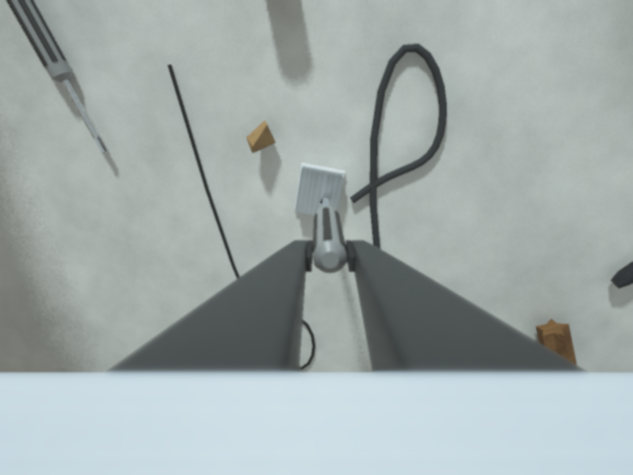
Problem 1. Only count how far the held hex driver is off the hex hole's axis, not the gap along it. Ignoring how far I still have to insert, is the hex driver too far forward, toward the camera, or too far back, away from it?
It's too far forward.
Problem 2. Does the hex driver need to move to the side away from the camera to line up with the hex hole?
Yes
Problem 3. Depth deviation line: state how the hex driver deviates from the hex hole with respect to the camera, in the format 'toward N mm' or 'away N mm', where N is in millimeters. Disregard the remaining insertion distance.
toward 2 mm
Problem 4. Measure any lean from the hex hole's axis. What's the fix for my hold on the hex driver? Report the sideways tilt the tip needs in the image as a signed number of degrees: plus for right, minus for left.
3°
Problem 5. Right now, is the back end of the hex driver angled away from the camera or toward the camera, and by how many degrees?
Toward the camera, 7 degrees
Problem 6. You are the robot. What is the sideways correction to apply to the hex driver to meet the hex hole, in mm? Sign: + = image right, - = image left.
-1 mm
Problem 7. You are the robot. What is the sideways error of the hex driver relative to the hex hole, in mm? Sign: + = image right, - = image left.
+1 mm
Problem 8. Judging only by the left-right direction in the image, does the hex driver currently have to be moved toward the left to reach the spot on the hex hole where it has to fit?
Yes
